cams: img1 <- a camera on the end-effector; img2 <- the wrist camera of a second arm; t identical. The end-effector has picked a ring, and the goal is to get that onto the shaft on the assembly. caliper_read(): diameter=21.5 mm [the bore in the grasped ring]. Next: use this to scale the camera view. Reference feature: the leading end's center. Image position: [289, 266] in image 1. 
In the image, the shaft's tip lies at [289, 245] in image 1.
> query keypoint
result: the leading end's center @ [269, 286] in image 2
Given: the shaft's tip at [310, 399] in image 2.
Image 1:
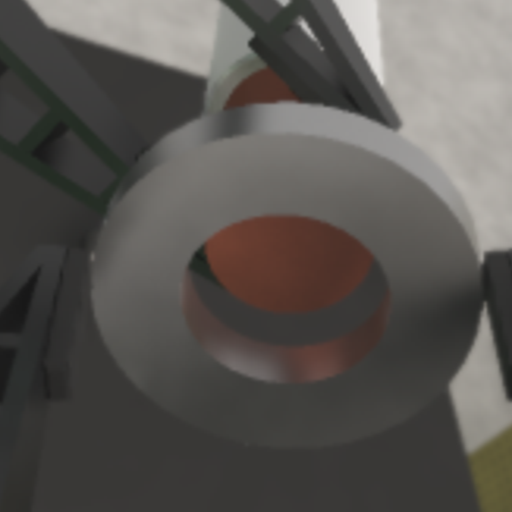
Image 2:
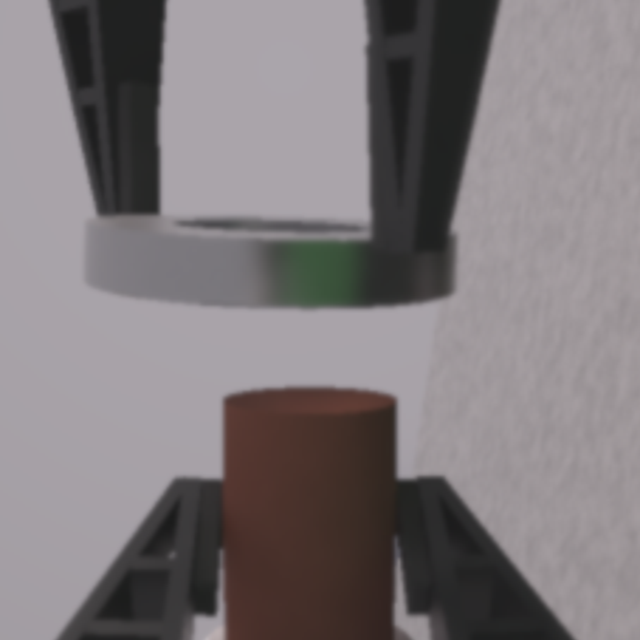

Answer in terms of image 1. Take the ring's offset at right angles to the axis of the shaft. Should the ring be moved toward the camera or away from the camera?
away from the camera
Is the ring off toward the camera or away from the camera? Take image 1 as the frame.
toward the camera
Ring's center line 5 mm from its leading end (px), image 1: [286, 293]
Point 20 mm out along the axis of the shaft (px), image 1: [286, 349]
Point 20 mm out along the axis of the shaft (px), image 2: [310, 219]
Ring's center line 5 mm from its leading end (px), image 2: [271, 240]
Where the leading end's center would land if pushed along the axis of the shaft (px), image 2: [269, 404]
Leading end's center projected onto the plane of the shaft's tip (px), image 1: [291, 203]
